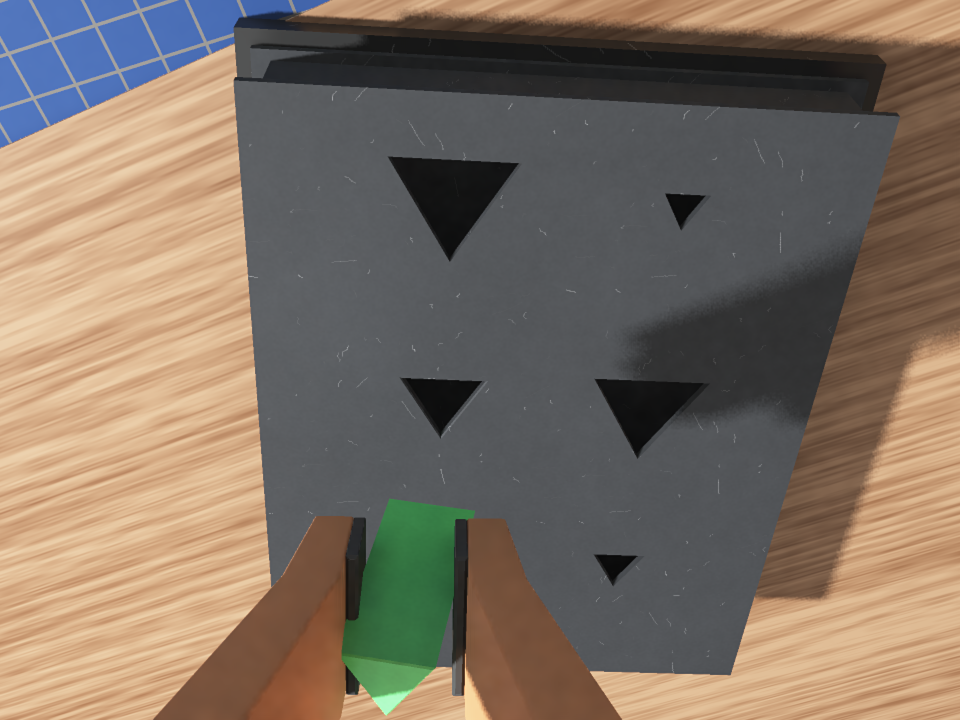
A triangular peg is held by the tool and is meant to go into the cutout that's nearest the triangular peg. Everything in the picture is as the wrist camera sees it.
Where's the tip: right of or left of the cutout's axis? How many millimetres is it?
1.3 mm left
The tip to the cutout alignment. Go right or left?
right
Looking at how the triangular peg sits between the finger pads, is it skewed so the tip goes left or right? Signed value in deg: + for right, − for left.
10
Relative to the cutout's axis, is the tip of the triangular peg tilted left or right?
right
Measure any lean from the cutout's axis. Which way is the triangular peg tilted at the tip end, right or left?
Right
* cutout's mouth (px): (442, 399)
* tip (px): (432, 522)
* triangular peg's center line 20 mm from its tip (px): (406, 610)
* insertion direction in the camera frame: [-0.01, -0.57, 0.82]
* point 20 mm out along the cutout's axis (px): (441, 465)
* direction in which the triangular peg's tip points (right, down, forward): [0.17, -0.56, 0.81]
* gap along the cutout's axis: 34.8 mm
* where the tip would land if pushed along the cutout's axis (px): (436, 399)
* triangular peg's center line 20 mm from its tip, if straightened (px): (429, 611)
